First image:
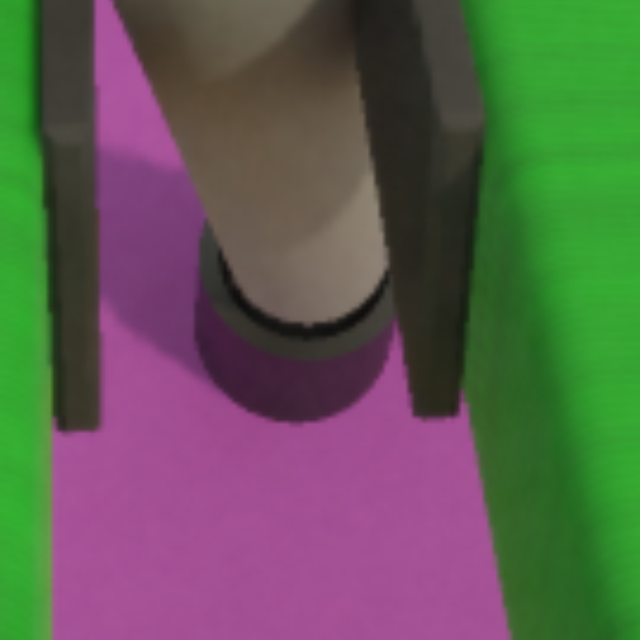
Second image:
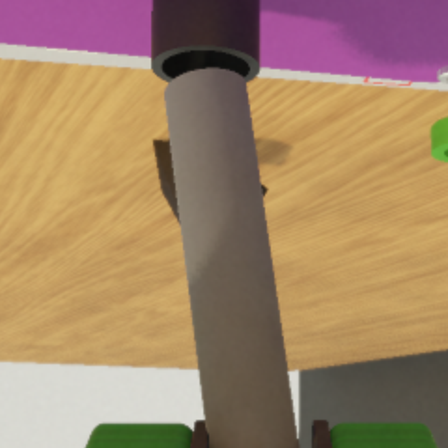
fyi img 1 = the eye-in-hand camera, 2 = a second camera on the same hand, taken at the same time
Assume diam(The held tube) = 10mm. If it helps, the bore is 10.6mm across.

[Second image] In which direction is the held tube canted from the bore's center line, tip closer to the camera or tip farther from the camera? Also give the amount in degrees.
8° farther

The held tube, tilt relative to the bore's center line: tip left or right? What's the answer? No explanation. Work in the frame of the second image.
left
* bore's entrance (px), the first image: (304, 255)
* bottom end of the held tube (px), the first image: (307, 240)
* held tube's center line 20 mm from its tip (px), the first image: (283, 154)
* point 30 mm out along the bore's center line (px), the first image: (341, 43)
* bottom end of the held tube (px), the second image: (205, 91)
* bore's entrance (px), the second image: (205, 68)
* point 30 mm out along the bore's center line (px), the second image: (204, 316)
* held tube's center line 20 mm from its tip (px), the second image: (226, 248)
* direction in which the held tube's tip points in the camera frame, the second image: [-0.13, -0.97, 0.21]
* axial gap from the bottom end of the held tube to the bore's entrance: 0.28 cm
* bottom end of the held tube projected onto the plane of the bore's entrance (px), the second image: (205, 68)
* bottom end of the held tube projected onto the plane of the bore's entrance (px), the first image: (305, 256)
